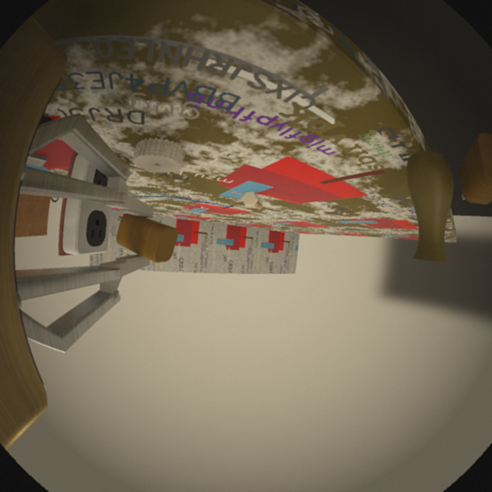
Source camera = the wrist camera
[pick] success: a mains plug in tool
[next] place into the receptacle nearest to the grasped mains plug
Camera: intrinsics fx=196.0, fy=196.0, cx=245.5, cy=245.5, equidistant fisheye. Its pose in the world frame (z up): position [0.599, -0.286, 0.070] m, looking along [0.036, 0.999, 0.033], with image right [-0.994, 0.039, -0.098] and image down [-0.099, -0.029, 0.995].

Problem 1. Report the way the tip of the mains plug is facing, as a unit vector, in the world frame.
[0.97, 0.12, -0.22]
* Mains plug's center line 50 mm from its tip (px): [156, 241]
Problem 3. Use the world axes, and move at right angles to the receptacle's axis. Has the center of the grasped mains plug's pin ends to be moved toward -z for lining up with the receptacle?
No
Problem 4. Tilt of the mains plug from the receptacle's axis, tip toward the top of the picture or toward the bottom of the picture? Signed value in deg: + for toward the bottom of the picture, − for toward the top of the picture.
-13
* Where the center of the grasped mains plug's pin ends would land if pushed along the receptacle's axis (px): [97, 222]
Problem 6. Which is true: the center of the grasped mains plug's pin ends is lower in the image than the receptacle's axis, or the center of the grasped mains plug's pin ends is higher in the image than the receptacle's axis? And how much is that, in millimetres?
Higher, 5 mm
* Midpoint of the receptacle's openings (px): [97, 228]
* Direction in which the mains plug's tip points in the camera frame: [-0.94, -0.32, 0.15]
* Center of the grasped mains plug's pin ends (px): [117, 224]
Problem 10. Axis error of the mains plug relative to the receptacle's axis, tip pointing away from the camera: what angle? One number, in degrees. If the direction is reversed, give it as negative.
13
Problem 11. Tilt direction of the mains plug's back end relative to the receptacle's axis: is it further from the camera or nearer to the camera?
Nearer
